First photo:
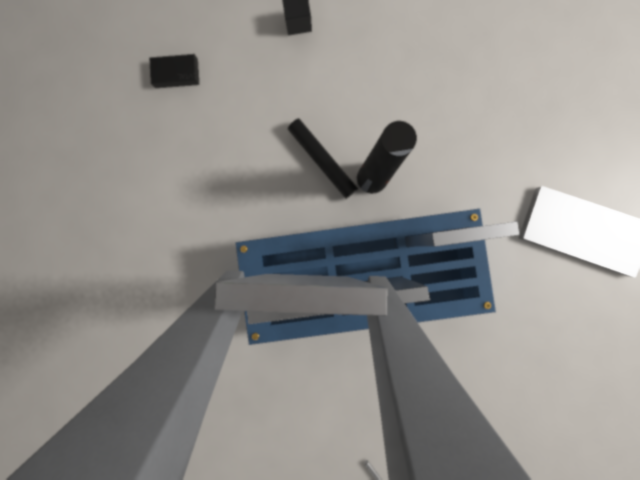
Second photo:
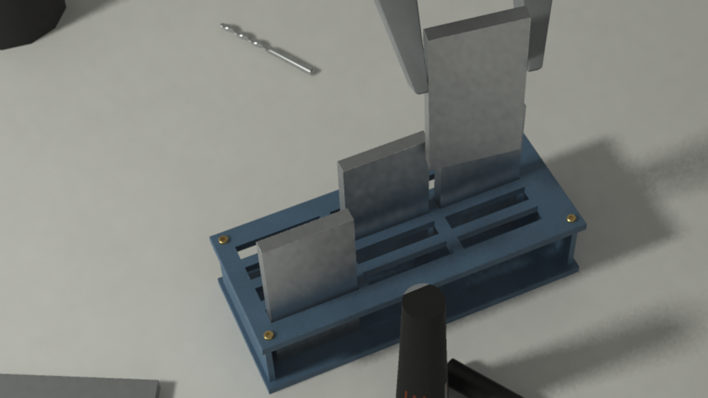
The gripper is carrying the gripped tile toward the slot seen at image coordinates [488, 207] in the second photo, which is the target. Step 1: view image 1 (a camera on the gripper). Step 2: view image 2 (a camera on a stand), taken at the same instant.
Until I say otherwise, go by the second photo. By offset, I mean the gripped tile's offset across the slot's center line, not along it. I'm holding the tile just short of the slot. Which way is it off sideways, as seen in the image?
Left.

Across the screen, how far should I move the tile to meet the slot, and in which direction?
9.1 mm to the right

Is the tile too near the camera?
Yes

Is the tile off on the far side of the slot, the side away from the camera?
No

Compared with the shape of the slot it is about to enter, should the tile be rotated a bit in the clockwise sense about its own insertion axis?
No

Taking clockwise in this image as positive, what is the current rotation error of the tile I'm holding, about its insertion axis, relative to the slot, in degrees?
+10°

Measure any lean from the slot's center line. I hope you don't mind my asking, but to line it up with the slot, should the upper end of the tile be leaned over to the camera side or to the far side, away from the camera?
Far side
